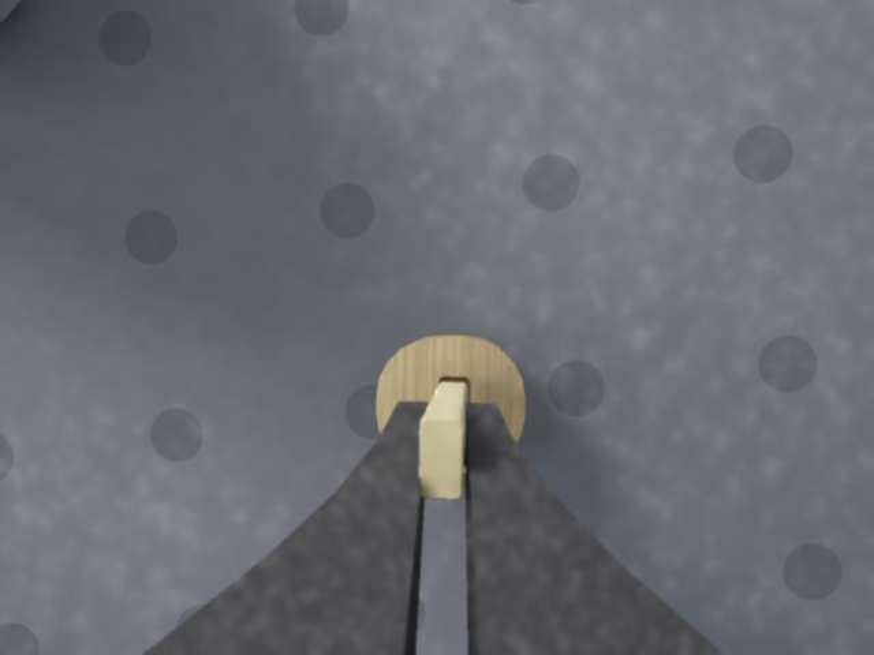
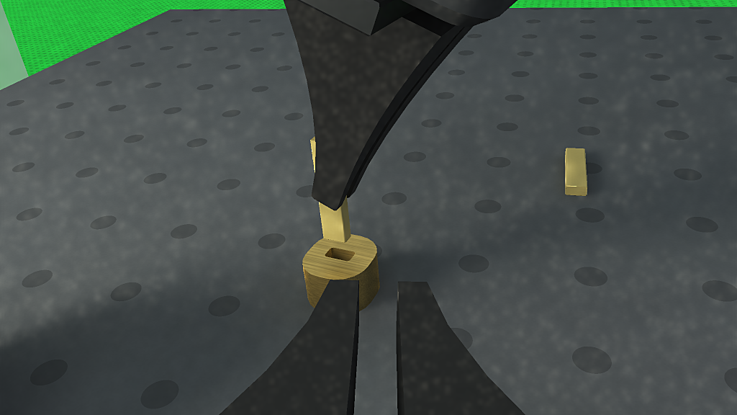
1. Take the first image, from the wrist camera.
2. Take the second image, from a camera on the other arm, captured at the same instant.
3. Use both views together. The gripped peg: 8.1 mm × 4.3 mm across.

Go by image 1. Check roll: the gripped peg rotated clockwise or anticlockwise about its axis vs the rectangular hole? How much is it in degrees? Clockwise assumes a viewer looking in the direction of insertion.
0°

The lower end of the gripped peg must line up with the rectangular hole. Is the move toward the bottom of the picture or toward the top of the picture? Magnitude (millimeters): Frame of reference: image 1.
0 mm

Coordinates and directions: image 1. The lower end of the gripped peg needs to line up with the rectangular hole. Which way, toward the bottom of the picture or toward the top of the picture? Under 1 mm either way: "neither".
neither

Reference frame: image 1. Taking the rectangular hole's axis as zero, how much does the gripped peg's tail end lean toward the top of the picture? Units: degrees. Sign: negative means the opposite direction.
0

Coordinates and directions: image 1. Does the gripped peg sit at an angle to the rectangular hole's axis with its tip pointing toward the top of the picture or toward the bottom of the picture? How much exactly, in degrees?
0°
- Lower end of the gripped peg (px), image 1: (452, 408)
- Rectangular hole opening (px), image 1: (453, 404)
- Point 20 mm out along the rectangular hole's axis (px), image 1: (449, 425)
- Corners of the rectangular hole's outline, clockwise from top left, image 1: (438, 375), (470, 376), (469, 432), (437, 431)
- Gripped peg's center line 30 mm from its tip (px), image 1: (443, 450)
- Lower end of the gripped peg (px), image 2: (337, 237)
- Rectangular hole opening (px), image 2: (340, 254)
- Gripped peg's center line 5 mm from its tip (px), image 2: (335, 223)
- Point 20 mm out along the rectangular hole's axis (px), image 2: (333, 200)
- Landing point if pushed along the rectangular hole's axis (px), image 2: (339, 254)
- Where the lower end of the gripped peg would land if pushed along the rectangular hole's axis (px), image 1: (453, 402)
